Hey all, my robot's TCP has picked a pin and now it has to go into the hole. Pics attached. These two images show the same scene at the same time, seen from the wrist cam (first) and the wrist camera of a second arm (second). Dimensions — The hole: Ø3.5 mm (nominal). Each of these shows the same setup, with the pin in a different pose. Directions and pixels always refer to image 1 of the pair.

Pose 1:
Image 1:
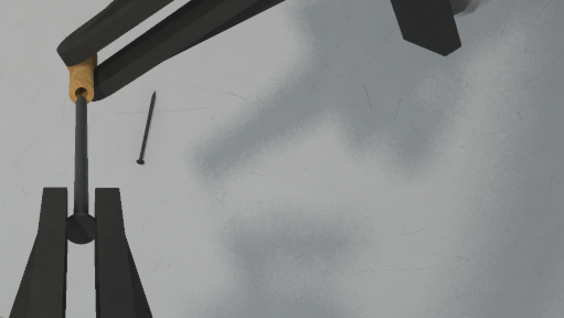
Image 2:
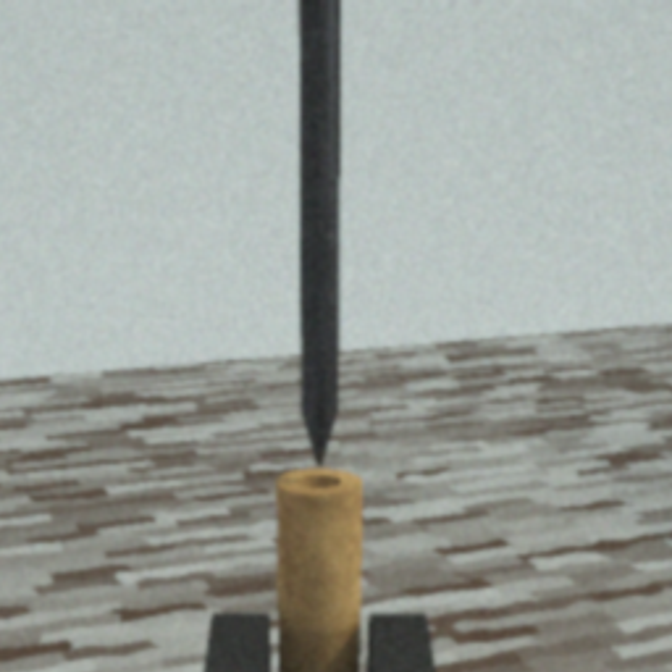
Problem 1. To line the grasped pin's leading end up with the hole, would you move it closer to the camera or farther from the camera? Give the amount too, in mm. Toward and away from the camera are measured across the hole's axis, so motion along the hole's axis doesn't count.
0 mm
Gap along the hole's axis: 1 mm

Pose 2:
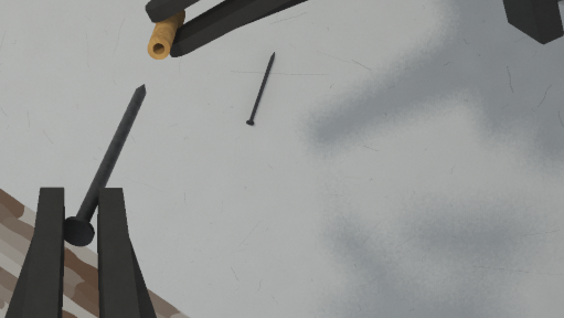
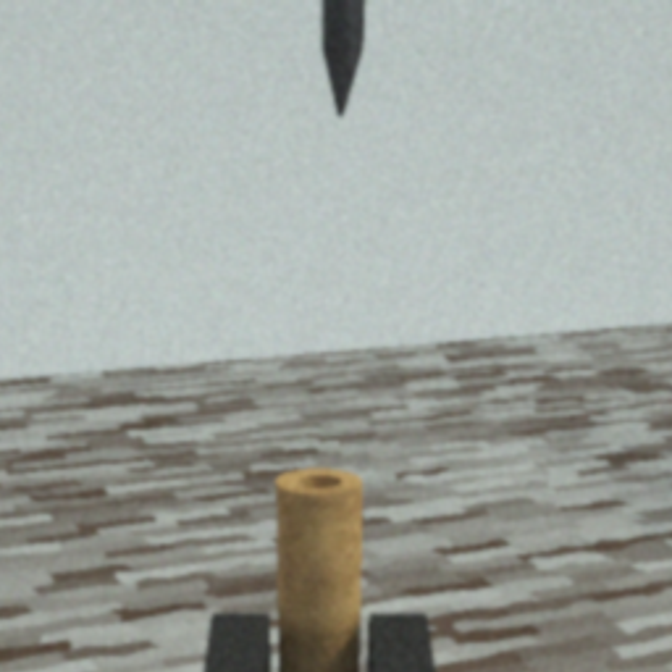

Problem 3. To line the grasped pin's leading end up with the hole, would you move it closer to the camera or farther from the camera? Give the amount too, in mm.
Farther, 2 mm
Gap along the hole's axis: 26 mm

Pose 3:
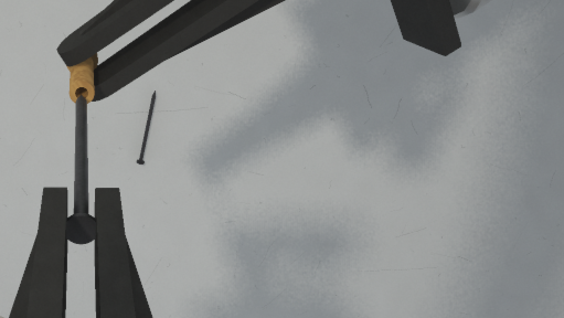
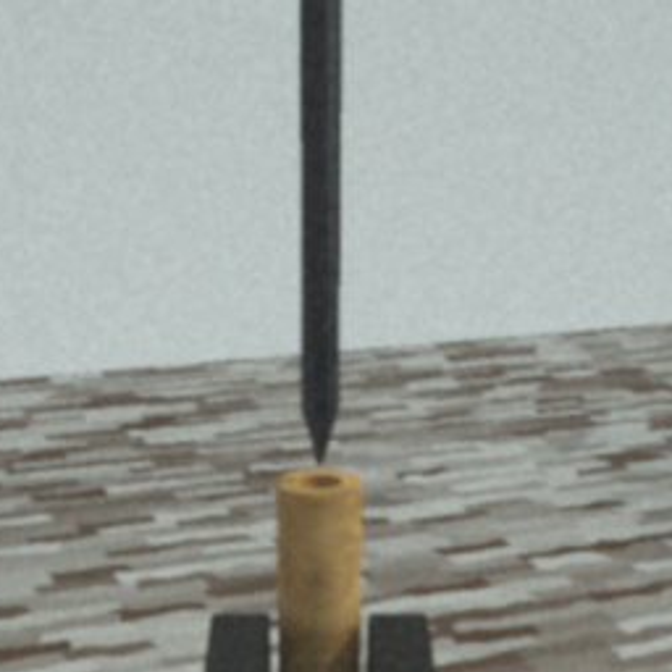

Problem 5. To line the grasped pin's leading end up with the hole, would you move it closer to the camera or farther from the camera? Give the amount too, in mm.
0 mm
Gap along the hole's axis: 1 mm

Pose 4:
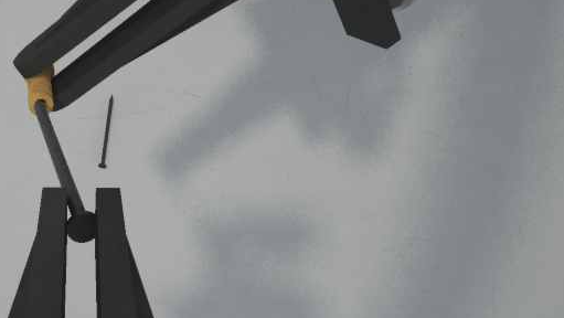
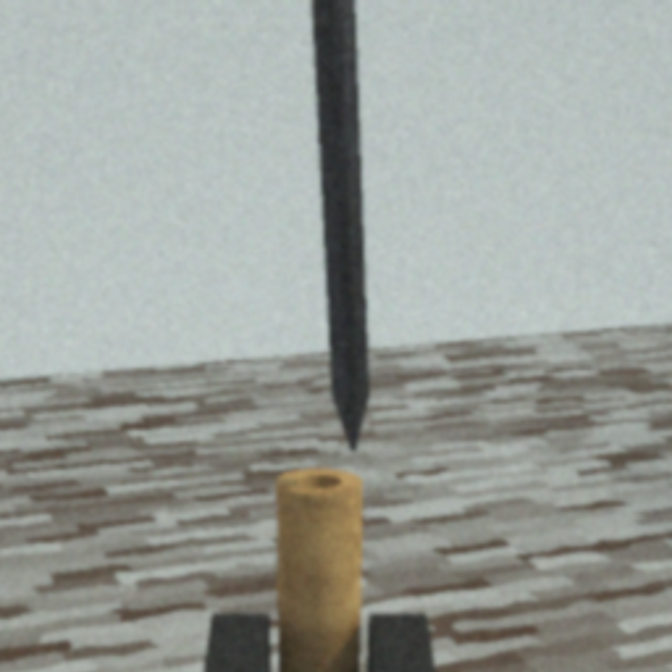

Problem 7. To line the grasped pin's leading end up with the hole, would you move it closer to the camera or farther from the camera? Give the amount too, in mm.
Farther, 2 mm
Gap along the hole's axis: 3 mm

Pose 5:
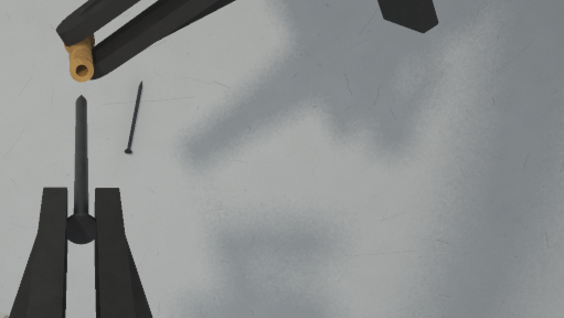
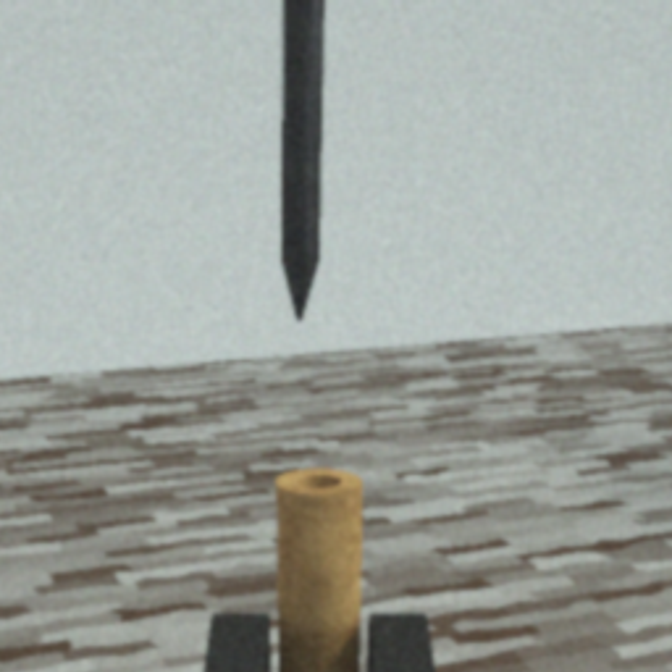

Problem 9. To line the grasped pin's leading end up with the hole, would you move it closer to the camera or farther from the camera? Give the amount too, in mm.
Closer, 2 mm
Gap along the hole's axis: 12 mm

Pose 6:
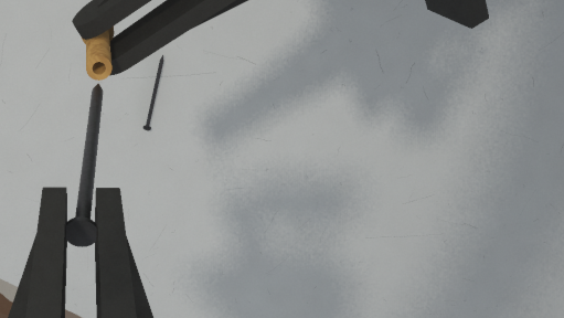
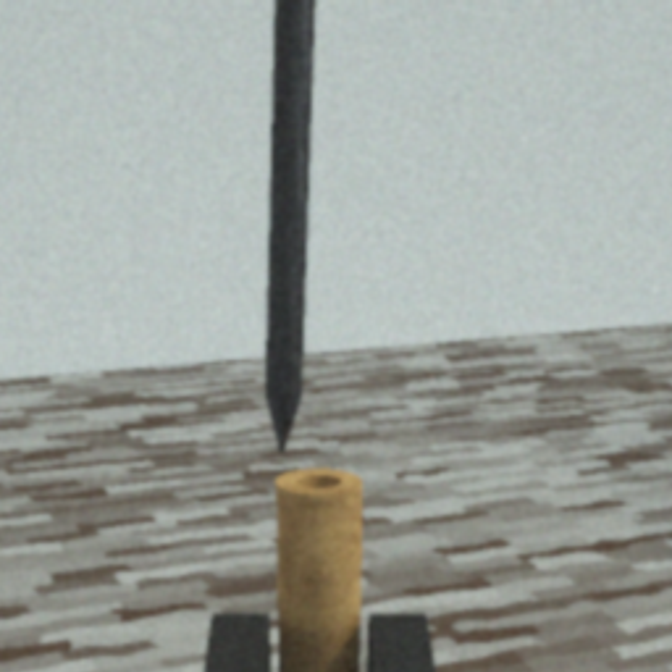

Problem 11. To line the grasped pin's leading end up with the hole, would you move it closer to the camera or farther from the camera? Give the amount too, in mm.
Closer, 4 mm
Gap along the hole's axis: 2 mm
